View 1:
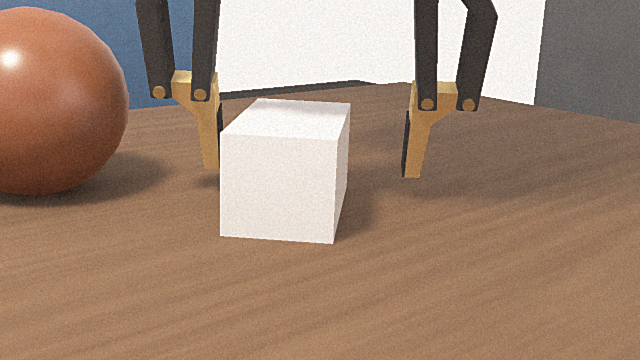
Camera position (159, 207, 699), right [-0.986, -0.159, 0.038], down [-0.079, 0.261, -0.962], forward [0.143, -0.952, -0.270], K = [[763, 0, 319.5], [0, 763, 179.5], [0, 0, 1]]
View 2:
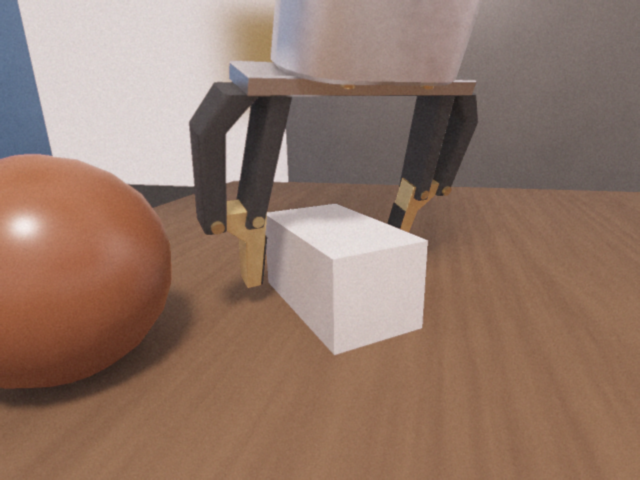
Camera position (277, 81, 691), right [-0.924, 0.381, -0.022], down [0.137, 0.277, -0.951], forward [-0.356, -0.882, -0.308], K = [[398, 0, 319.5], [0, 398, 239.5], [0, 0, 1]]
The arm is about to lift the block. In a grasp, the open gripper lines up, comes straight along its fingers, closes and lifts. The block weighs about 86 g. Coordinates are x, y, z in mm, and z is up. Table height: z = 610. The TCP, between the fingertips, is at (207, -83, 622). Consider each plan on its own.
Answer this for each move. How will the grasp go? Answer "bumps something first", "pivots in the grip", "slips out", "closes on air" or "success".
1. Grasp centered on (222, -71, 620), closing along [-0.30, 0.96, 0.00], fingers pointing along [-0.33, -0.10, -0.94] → bumps something first
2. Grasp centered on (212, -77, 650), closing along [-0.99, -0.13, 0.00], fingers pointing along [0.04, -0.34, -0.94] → closes on air
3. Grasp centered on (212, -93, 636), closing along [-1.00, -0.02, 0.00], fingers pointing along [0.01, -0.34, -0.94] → success
